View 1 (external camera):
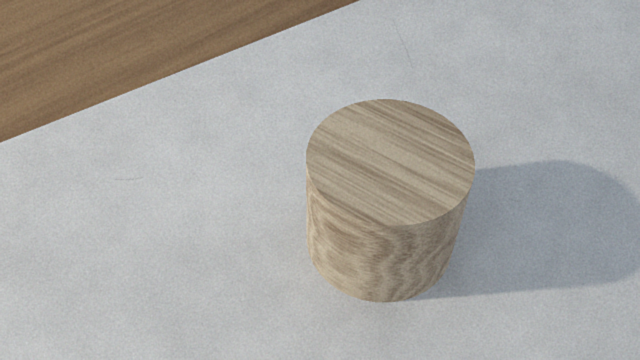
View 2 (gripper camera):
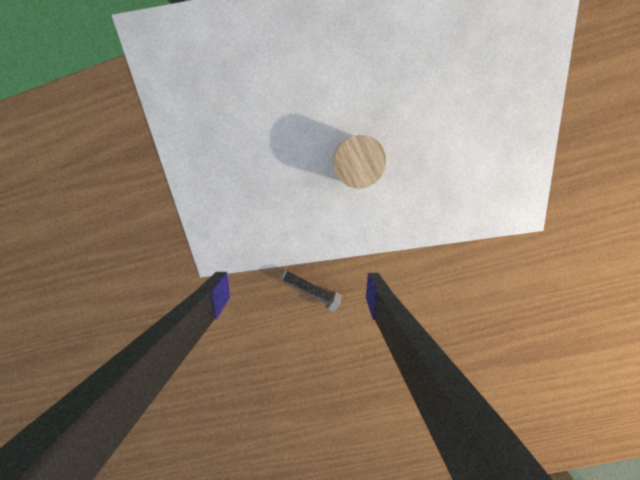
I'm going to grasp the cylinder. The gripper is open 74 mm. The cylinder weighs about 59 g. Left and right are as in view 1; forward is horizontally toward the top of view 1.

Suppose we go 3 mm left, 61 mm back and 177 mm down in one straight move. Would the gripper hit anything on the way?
Yes.
